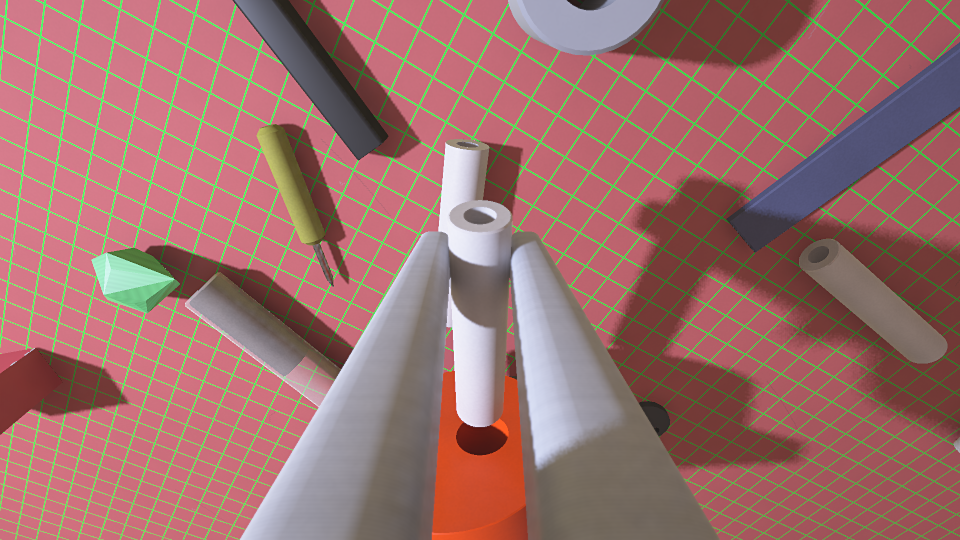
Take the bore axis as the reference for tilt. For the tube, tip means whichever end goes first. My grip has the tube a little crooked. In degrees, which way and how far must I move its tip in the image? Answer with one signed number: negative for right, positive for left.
-5°
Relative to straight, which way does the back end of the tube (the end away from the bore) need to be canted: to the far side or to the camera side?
Far side
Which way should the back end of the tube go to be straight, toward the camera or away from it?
Away from the camera, by 11°.
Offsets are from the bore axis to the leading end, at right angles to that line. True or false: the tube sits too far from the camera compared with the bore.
True
